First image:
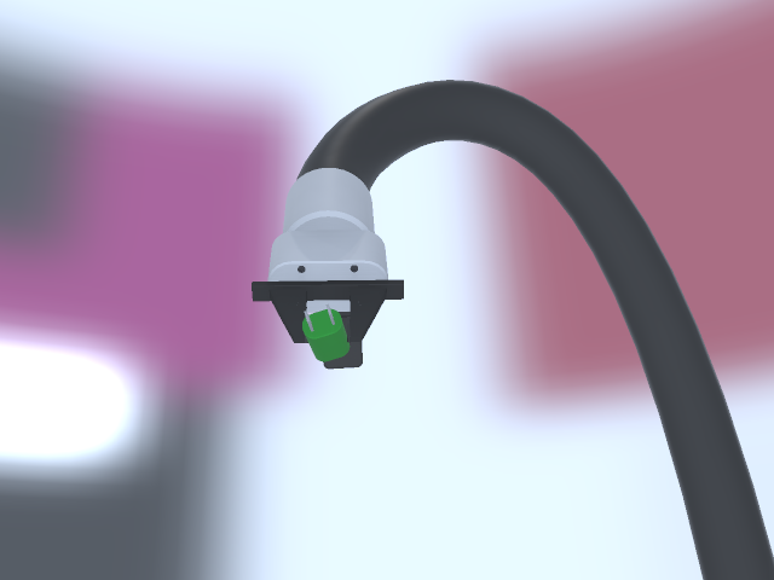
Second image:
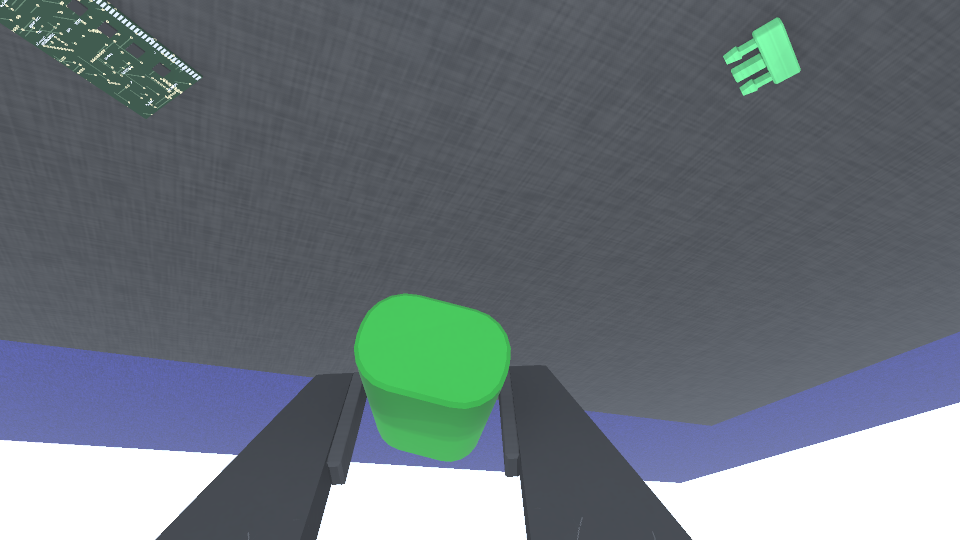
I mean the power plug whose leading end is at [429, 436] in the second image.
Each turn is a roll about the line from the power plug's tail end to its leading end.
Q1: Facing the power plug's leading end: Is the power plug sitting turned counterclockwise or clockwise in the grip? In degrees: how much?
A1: 16 degrees counterclockwise

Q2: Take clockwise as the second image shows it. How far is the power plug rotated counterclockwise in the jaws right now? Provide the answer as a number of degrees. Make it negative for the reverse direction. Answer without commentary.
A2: -16

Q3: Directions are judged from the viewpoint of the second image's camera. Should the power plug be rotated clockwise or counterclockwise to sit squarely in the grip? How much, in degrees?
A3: 16 degrees counterclockwise

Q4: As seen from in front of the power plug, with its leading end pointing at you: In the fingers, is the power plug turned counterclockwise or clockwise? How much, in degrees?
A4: 16 degrees counterclockwise
